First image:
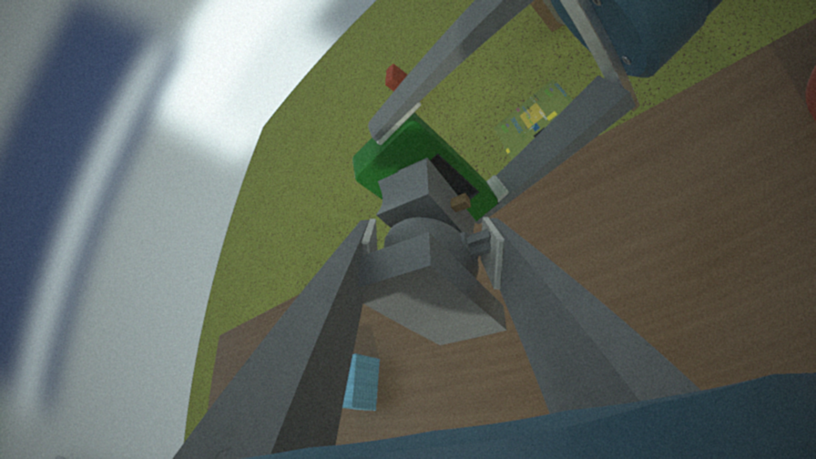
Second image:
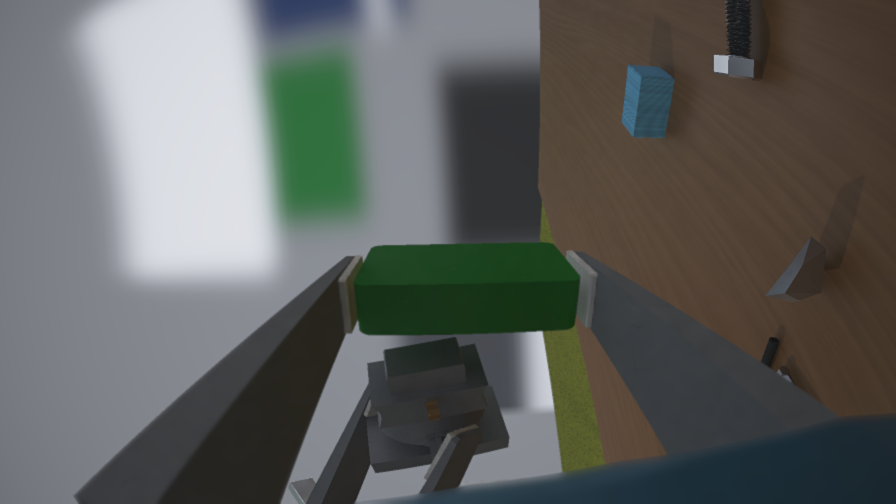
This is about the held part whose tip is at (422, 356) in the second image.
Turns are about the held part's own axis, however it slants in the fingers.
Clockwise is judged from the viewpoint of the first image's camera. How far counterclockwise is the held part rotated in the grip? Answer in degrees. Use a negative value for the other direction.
31
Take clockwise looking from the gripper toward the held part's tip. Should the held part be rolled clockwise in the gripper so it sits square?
yes
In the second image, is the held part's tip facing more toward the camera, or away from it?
toward
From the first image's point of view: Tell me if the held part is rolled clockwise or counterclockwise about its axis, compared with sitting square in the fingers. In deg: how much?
counterclockwise, 31°
